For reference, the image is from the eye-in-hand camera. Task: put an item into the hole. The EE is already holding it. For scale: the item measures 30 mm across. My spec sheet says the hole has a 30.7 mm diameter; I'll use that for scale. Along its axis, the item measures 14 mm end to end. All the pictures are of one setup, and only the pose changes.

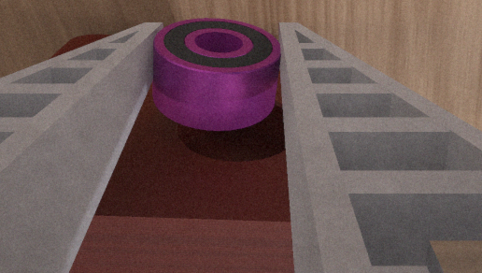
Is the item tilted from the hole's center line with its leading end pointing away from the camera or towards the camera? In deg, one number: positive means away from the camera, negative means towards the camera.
3
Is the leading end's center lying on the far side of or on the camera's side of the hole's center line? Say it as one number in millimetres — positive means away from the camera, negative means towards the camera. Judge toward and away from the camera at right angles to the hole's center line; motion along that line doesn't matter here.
-0.1
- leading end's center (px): (214, 94)
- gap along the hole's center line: 8.3 mm

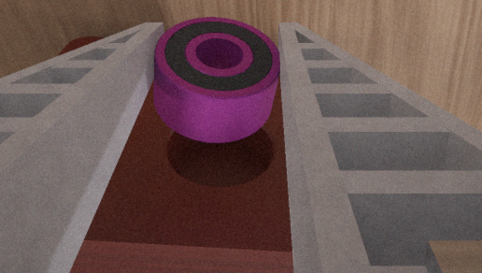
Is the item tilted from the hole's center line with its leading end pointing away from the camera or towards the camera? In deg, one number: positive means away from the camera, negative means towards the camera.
9
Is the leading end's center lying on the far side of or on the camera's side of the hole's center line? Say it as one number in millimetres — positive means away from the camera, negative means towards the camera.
-5.3
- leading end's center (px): (213, 96)
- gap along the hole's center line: 20.7 mm

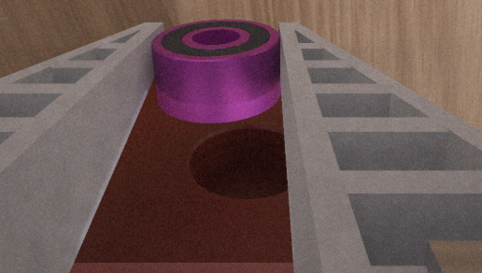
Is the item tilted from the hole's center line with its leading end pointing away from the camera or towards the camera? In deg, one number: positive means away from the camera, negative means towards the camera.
-1
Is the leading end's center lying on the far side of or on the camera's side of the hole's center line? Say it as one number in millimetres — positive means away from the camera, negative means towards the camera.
0.7
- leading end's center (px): (219, 92)
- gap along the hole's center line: 18.5 mm
